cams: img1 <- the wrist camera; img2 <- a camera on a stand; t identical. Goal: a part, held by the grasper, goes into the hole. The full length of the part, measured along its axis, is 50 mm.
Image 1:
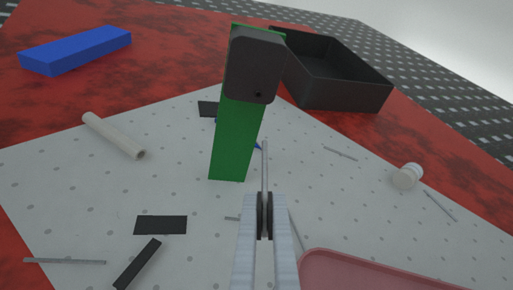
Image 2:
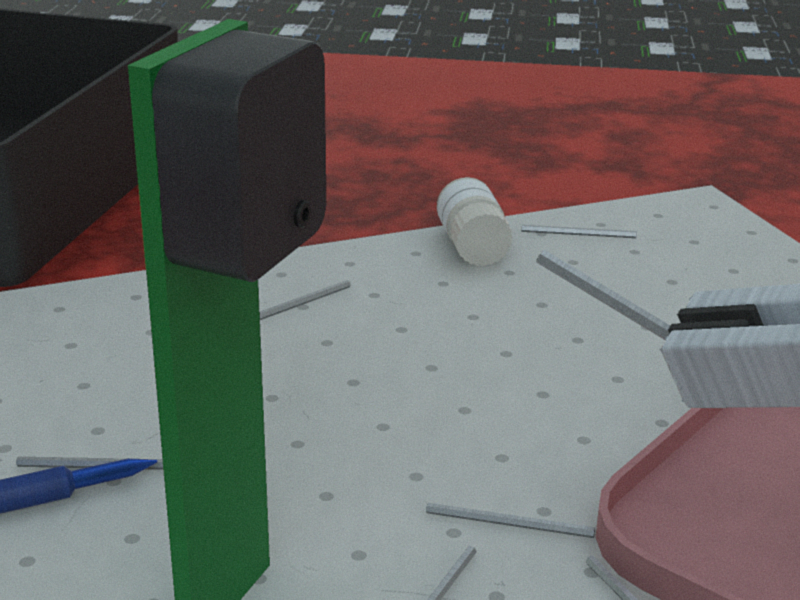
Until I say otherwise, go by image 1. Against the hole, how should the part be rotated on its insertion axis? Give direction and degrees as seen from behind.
Clockwise 15°
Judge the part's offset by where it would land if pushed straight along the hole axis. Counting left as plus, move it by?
-1 mm
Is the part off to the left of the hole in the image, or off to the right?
It's off to the left.
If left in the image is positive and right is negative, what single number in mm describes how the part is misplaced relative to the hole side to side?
+1 mm
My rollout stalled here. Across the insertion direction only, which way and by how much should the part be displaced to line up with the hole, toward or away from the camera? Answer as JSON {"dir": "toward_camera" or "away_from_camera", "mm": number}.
{"dir": "away_from_camera", "mm": 3}
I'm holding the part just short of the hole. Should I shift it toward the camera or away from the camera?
I should shift it away from the camera.
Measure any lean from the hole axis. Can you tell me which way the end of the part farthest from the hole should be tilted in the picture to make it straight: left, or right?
Right
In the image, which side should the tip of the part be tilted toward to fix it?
Left
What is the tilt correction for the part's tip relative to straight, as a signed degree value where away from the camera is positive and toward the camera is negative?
+20°
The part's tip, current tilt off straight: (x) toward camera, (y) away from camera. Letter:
x
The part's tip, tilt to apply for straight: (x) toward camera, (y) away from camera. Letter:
y
